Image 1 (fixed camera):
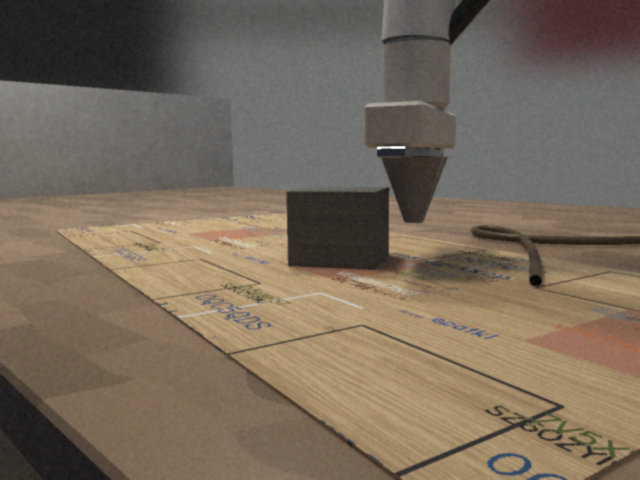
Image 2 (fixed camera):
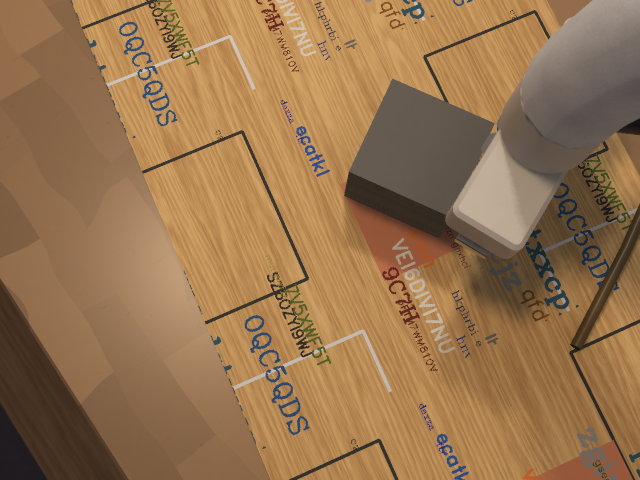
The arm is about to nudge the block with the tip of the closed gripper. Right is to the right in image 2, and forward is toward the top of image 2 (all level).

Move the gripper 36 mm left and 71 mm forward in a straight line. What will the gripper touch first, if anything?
The block
